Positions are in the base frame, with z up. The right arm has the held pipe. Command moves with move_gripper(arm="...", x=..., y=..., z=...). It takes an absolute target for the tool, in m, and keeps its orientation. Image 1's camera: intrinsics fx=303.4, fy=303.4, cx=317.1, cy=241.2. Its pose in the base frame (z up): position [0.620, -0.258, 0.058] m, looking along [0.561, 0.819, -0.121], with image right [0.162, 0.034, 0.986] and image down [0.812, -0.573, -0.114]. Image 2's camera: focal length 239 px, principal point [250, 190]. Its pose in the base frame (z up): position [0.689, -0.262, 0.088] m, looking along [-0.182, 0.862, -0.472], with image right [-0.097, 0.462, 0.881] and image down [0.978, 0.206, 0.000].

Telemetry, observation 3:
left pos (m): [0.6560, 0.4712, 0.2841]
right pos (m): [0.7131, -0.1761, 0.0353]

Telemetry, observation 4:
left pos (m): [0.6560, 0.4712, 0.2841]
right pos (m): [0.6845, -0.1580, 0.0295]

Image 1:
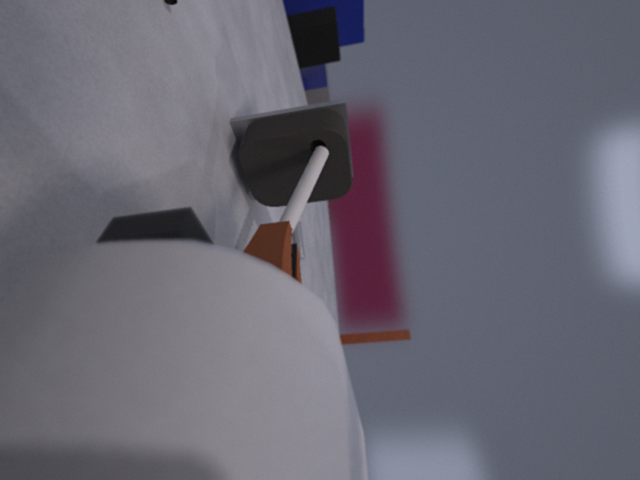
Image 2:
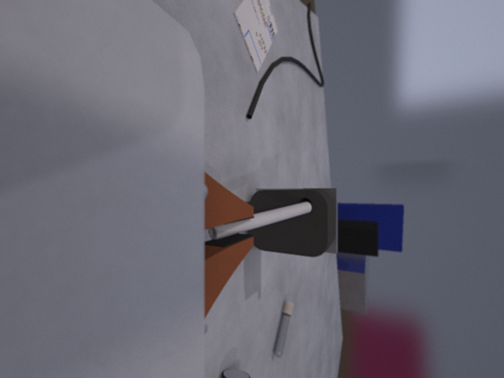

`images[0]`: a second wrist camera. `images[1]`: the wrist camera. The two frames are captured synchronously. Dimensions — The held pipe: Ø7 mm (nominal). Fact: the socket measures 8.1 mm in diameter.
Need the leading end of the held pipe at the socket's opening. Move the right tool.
move_gripper(arm="right", x=0.6822, y=-0.1571, z=0.0279)
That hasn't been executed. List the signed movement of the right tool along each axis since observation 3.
[-0.0286, 0.0181, -0.0058]
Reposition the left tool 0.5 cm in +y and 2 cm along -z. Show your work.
Now at [0.6560, 0.4712, 0.2841]
Move by [0.0000, 0.0050, -0.0200]
x: 0.6560 + 0.0000 = 0.6560
y: 0.4712 + 0.0050 = 0.4762
z: 0.2841 - 0.0200 = 0.2641
Answer: move_gripper(arm="left", x=0.6560, y=0.4762, z=0.2641)
